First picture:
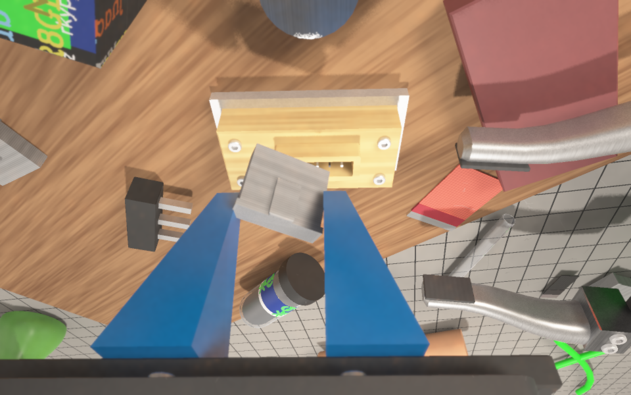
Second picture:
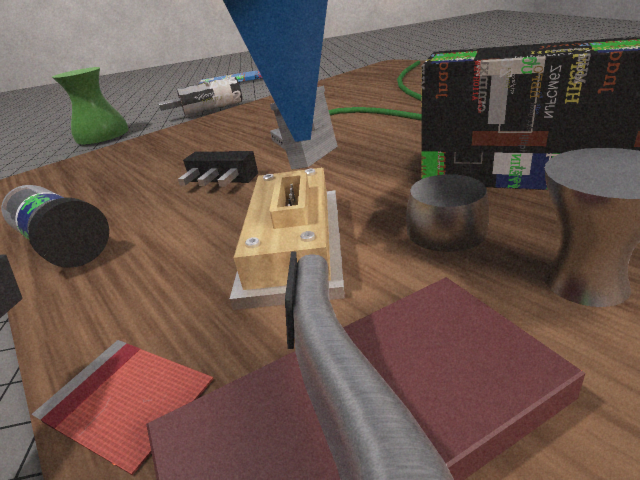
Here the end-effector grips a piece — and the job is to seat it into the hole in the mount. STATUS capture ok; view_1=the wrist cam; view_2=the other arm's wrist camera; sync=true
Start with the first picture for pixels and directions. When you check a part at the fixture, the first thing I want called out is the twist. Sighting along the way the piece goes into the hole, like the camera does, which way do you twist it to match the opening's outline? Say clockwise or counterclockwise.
counterclockwise
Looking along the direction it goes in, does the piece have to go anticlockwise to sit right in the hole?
Yes
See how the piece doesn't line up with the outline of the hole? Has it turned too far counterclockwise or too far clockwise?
clockwise
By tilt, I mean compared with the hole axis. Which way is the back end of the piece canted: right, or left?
It's canted left.
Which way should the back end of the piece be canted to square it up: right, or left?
It should be canted right.
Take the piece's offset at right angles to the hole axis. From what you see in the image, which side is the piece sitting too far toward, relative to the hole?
The left
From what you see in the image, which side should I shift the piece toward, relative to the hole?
The right
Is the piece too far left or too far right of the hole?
left
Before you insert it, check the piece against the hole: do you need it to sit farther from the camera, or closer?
Farther
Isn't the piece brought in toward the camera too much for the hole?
Yes
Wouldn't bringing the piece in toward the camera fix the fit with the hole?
No
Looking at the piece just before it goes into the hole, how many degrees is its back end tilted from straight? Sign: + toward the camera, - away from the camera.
-8°
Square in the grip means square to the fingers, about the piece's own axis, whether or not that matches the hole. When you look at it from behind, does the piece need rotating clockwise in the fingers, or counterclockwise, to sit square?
counterclockwise
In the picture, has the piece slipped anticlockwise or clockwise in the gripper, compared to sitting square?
clockwise
